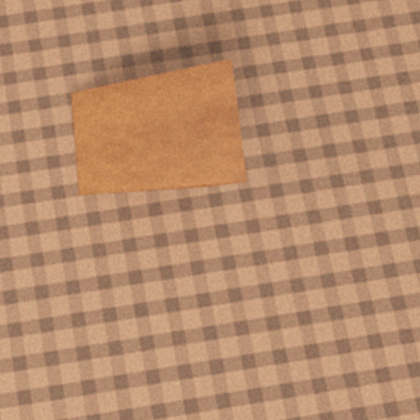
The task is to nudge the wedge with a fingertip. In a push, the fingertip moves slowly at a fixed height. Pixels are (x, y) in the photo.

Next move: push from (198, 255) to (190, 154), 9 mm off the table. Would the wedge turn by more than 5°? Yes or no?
Yes
